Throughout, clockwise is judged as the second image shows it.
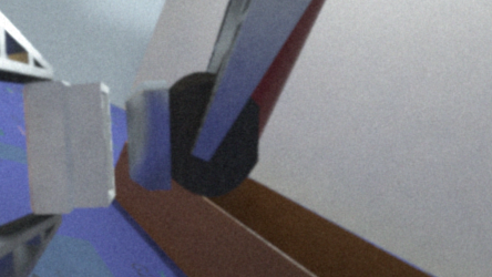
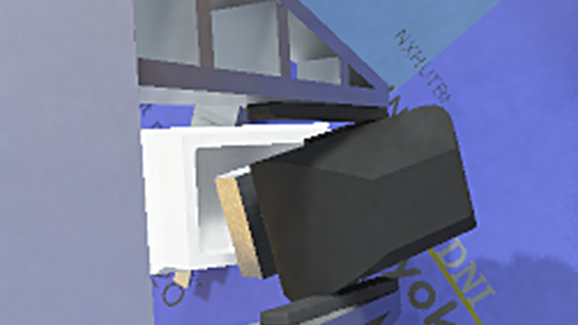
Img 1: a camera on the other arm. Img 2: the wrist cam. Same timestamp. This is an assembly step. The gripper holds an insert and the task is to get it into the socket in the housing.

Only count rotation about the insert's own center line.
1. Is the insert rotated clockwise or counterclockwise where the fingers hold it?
counterclockwise

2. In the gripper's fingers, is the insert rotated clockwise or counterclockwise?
counterclockwise
